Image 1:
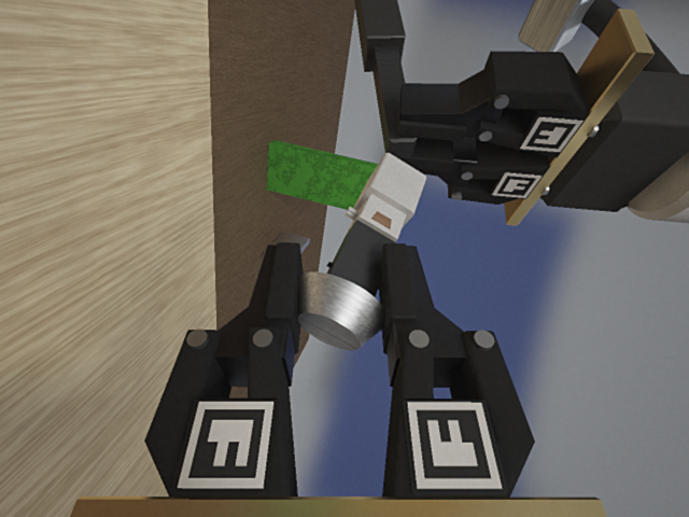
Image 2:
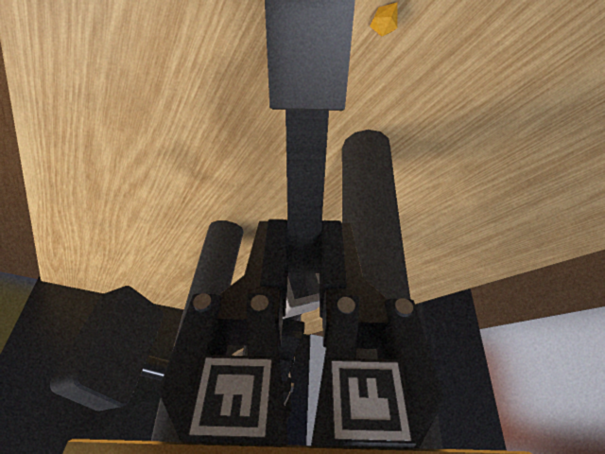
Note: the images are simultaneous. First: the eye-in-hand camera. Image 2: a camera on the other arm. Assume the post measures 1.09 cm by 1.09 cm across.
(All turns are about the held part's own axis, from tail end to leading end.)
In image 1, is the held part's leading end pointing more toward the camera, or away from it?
Away
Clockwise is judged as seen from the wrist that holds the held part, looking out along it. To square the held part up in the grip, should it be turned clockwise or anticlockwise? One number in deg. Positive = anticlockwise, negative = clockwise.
23
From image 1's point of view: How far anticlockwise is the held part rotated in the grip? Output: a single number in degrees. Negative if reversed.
-23
